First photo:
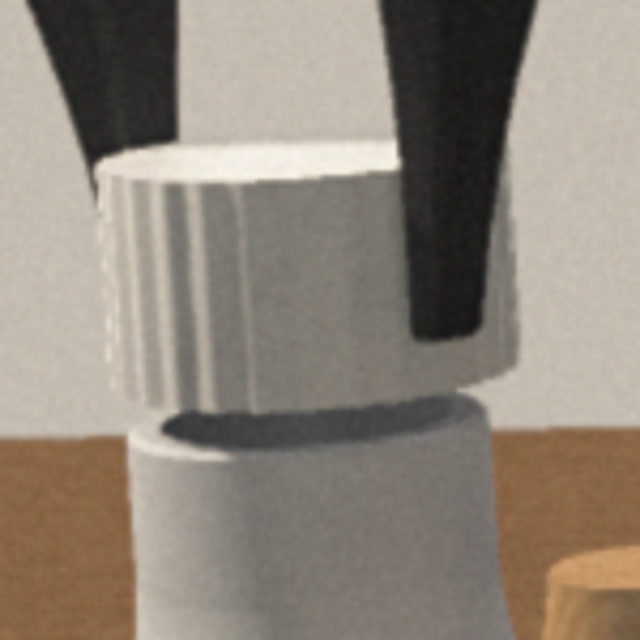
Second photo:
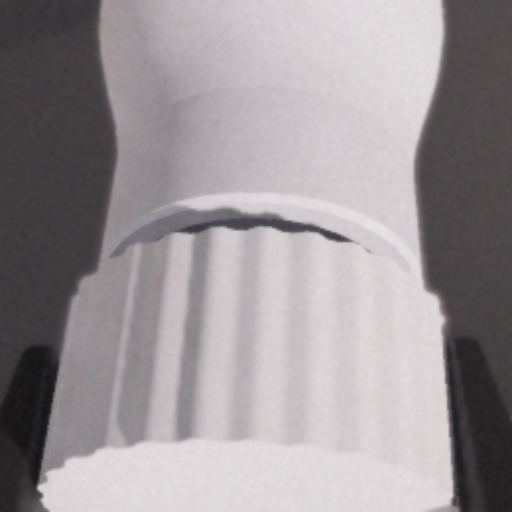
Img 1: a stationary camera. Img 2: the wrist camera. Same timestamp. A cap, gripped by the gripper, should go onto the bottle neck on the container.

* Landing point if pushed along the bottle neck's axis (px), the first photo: [319, 414]
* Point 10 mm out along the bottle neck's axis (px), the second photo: [255, 376]

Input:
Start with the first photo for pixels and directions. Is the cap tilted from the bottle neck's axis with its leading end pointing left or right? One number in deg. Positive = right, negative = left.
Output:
0
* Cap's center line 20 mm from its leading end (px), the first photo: [303, 168]
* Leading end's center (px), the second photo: [256, 335]
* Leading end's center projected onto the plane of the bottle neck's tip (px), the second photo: [258, 302]
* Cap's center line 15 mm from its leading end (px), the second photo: [250, 461]

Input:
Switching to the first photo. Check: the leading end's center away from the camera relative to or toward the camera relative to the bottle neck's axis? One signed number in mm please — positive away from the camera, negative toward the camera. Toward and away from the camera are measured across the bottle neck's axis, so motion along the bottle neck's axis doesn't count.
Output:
0.7

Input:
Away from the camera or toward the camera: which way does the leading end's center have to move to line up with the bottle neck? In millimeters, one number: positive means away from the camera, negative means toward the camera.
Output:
-0.7
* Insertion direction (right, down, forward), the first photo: [0.06, 0.99, 0.09]

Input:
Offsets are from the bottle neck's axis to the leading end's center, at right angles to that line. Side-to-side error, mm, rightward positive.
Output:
1.2 mm

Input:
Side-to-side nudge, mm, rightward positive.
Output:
-1.2 mm
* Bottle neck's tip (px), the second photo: [259, 296]
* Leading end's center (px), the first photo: [316, 371]
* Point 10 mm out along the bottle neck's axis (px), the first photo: [301, 314]
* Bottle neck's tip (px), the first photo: [307, 416]

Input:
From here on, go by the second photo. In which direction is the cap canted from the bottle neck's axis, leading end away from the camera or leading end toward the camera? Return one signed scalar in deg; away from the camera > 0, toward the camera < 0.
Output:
0

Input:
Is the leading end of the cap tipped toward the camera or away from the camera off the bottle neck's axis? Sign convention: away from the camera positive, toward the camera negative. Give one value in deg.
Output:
0
